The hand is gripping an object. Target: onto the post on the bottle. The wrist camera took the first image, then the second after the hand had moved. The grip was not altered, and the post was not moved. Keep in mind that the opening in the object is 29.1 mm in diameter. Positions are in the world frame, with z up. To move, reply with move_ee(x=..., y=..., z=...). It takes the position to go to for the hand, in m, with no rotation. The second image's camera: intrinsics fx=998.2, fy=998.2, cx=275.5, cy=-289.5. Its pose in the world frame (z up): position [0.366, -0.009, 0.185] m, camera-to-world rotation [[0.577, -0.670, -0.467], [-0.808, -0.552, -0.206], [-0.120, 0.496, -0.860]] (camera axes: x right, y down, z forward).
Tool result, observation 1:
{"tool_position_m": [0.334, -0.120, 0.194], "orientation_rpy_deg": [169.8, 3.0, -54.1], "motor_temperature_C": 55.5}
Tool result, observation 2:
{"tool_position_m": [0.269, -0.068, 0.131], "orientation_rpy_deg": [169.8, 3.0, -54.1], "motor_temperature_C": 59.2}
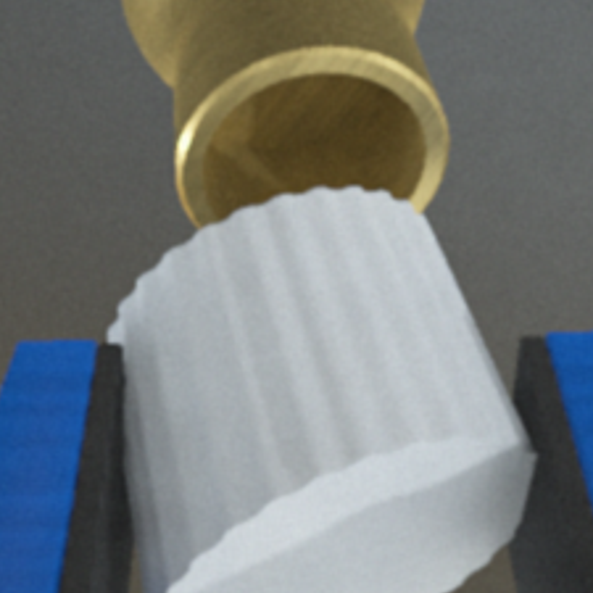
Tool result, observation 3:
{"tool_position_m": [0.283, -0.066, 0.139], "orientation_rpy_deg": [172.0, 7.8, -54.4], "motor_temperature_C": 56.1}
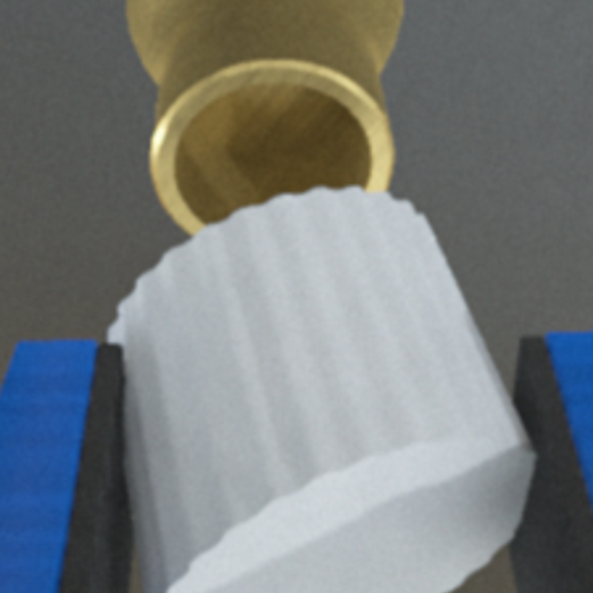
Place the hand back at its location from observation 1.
move_ee(x=0.334, y=-0.120, z=0.194)
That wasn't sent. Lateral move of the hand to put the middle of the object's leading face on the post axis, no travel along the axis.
move_ee(x=0.283, y=-0.066, z=0.139)
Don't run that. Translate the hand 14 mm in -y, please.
move_ee(x=0.283, y=-0.080, z=0.139)
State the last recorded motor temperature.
56.1 C
